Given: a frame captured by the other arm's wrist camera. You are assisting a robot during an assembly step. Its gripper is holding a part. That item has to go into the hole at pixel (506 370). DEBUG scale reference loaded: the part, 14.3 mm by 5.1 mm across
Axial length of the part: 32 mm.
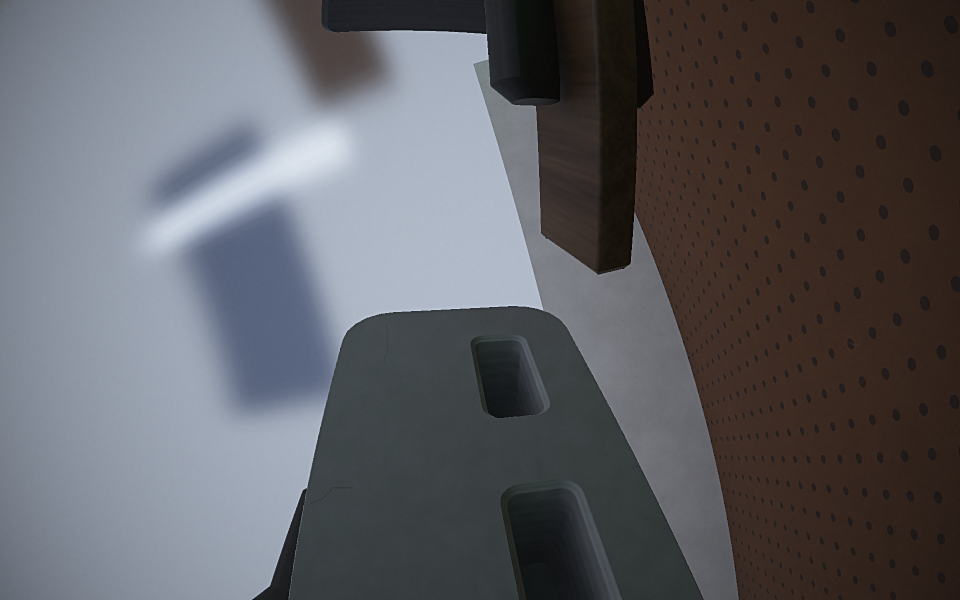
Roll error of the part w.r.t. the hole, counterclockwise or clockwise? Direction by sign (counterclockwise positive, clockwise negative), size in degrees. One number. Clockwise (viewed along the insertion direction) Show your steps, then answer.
Across its tip, its midline runs from (569, 255) to (594, 249)
Matched to the hole, that would run from (568, 253) to (596, 250)
So it's rolled about 12° counterclockwise
So: +12
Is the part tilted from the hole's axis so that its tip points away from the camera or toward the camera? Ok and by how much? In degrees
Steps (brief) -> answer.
If it were straight, the part would be seen about 69° from end-on
It's seen about 67° from end-on
Its tail end leans 69 - 67 = 2° toward the camera, so its tip points away from the camera
So: Away, 2°
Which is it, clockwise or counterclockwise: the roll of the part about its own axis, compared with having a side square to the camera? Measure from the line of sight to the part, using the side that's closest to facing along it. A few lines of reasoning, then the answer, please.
Across its tip, its midline runs from (569, 255) to (594, 249)
Square to the camera, that would run from (567, 251) to (597, 252)
So it's rolled about 32° counterclockwise
So: Counterclockwise
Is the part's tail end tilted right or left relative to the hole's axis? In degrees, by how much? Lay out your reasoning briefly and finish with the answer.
Tip at (582, 252)
30 mm back along its center line: (576, 7)
If it were straight, that would be at (599, 10)
The difference has a component of 23.0 px left
At about 8.94 px/mm, that's 23.0 / 8.94 = 2.6 mm
Its tail end leans asin(2.6 / 30) = 5° that way, so its tip points right
So: Left, 5°
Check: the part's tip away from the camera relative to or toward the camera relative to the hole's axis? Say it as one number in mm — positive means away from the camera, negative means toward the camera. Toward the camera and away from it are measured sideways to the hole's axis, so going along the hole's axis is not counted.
+5.9
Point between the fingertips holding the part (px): (579, 104)
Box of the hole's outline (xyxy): [474, 335, 547, 414]
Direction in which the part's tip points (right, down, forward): [0.08, 0.87, 0.49]
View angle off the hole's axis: 52°
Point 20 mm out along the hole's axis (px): (514, 227)
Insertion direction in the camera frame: [-0.01, 0.88, 0.48]
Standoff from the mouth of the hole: 15.5 mm
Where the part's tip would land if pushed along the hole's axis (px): (568, 351)
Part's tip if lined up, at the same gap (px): (512, 264)
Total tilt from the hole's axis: 5°
